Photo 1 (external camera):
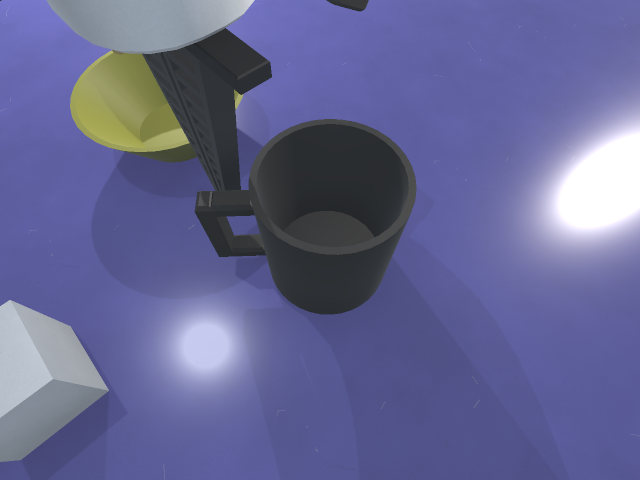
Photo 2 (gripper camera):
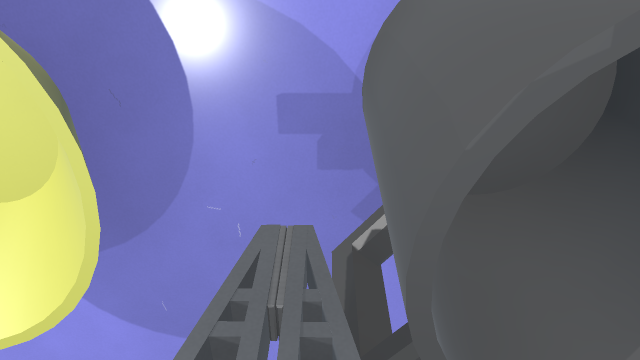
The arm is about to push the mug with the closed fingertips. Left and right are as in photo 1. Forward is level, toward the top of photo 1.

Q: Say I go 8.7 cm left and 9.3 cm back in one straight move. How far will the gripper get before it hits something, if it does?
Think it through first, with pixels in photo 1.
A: Path of the gripper's tip: [228, 192] to [18, 353]
Height above the table: 4.0 cm to 4.0 cm
After 1.2 cm, a finger hits the mug at [203, 192].
Answer: About 1.2 cm
